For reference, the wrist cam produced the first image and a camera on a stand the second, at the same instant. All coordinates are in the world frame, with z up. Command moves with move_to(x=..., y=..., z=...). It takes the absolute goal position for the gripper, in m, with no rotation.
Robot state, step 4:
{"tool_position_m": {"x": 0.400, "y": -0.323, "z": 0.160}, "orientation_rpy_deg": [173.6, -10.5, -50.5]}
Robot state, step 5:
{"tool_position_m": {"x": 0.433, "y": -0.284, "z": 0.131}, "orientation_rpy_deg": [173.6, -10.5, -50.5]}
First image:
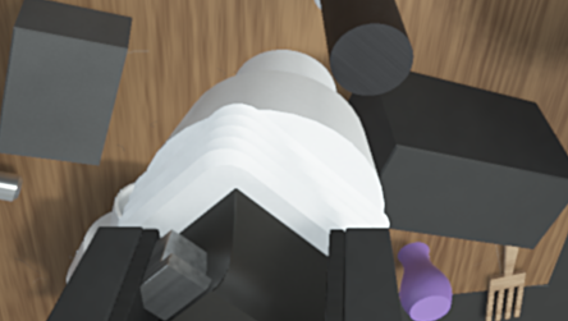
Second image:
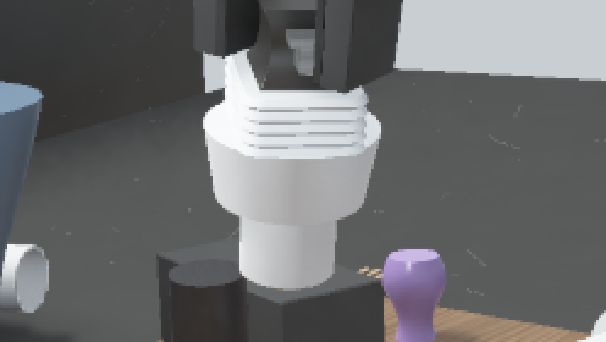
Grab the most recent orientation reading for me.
[173.6, -10.5, -50.5]
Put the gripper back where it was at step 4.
move_to(x=0.400, y=-0.323, z=0.160)
